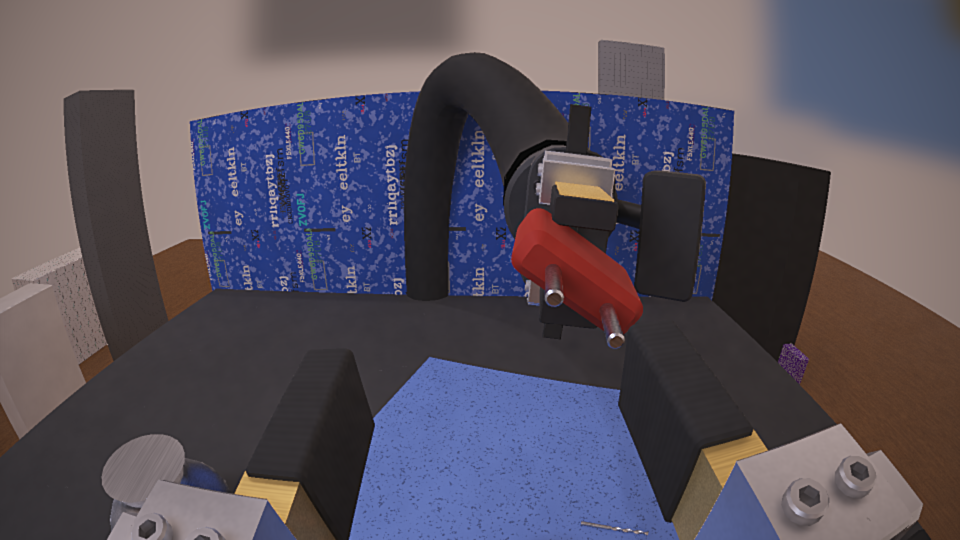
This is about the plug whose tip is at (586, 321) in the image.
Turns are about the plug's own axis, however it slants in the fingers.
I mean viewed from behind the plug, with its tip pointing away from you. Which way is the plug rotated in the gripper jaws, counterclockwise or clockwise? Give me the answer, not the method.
Counterclockwise
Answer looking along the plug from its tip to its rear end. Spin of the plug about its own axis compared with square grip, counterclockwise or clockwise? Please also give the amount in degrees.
Clockwise, 30°
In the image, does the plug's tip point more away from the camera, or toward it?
Toward
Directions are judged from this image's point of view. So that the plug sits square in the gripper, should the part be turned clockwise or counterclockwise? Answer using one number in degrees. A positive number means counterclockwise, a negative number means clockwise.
30
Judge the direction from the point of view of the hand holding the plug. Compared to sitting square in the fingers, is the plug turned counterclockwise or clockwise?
Counterclockwise
